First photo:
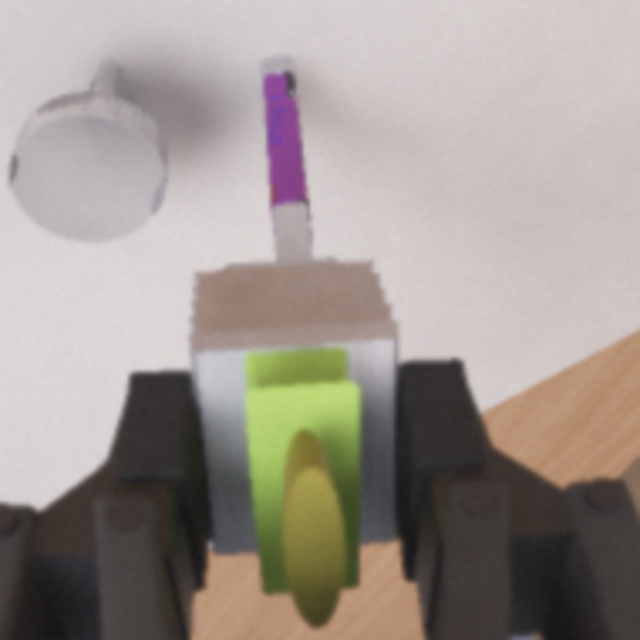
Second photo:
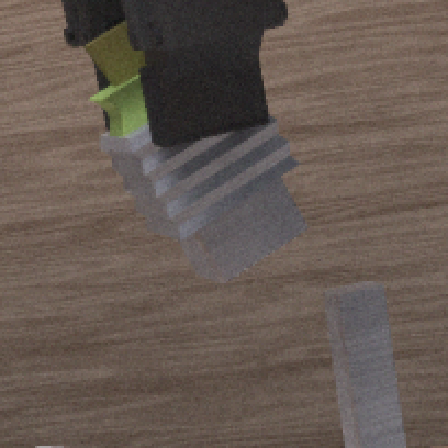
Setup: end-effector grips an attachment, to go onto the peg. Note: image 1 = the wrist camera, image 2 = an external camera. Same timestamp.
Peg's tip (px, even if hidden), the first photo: (304,370)
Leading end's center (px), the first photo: (284,329)
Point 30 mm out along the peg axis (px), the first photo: (314,488)
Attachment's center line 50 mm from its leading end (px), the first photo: (305,484)
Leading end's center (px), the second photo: (252,251)
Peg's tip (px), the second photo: (353,287)
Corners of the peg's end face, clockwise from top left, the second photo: (320,291), (368,280), (385,284), (337,296)
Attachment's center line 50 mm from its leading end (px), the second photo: (154,76)
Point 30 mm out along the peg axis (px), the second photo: (336,172)
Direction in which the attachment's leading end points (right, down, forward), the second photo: [0.50, 0.85, 0.16]
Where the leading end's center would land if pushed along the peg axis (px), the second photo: (261,312)
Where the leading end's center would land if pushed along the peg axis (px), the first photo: (280,271)
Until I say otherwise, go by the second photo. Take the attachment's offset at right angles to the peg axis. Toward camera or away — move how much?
14 mm away from the camera.
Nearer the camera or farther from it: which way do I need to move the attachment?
Farther from it.
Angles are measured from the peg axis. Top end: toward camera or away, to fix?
away
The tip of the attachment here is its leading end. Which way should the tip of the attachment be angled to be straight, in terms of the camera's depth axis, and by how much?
Toward the camera, 7°
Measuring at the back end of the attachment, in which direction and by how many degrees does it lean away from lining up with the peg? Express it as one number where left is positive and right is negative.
+20°
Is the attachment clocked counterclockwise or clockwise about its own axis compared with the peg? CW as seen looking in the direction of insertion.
Clockwise
